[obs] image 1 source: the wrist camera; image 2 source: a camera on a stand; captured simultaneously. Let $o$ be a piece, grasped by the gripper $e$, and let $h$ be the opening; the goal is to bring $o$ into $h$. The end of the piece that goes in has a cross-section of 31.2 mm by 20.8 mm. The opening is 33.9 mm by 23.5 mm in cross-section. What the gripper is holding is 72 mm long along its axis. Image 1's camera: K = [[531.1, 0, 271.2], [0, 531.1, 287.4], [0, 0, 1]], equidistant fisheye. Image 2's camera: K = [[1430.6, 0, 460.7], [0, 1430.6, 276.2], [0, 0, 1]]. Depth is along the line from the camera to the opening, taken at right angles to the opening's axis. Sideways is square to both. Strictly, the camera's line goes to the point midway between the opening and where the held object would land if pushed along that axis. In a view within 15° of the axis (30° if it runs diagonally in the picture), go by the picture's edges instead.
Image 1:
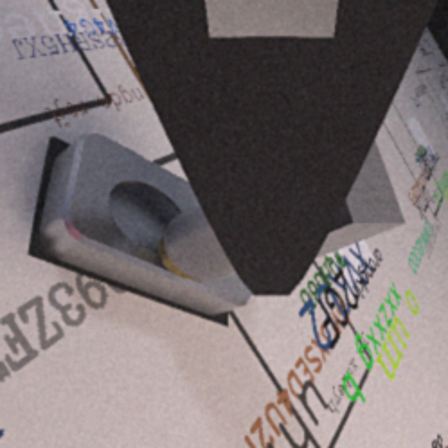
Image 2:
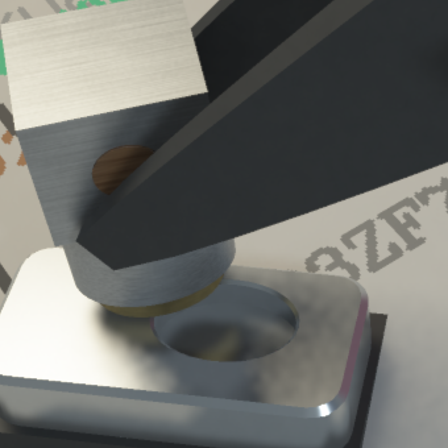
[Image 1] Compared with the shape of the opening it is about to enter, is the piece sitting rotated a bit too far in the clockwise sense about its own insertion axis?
No
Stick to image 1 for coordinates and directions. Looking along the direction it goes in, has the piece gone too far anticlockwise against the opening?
Yes
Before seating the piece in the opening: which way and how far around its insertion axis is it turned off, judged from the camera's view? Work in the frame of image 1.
counterclockwise 24.0°
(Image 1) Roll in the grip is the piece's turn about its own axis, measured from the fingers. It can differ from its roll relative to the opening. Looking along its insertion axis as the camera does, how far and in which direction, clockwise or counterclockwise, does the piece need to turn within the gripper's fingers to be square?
It needs to turn 24.0° clockwise in the fingers.
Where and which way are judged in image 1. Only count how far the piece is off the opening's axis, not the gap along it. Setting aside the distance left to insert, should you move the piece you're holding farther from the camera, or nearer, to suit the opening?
Nearer
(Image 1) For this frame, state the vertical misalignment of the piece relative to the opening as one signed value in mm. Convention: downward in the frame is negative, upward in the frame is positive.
-17.3 mm
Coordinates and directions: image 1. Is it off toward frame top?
No
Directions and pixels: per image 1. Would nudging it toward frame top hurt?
No
